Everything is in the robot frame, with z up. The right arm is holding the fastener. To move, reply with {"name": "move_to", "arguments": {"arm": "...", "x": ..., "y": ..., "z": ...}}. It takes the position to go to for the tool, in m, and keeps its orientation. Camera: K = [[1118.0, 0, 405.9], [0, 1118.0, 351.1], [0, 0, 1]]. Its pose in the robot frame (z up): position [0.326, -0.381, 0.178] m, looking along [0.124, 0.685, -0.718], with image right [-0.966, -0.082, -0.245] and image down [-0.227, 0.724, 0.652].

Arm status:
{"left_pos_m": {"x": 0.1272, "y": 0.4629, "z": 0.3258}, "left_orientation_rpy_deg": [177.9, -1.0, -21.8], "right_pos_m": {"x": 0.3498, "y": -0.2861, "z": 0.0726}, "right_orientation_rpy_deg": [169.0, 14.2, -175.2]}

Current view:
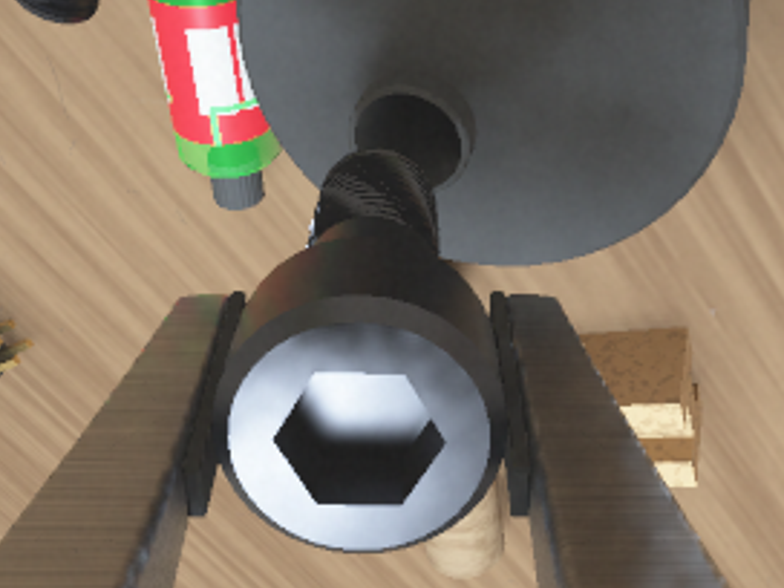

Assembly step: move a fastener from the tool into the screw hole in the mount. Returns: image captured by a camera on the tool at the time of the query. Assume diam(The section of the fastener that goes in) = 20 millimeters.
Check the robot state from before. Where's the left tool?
{"x": 0.1272, "y": 0.4629, "z": 0.3258}
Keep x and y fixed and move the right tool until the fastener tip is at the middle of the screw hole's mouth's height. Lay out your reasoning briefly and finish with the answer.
Now at {"x": 0.3498, "y": -0.2861, "z": 0.0726}
Move by {"x": 0.0000, "y": 0.0000, "z": -0.0238}
x: 0.3498 + 0.0000 = 0.3498
y: -0.2861 + 0.0000 = -0.2861
z: 0.0726 - 0.0238 = 0.0488
Final answer: {"name": "move_to", "arguments": {"arm": "right", "x": 0.3498, "y": -0.2861, "z": 0.0488}}
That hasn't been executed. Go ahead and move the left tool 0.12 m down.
{"name": "move_to", "arguments": {"arm": "left", "x": 0.1272, "y": 0.4629, "z": 0.2058}}
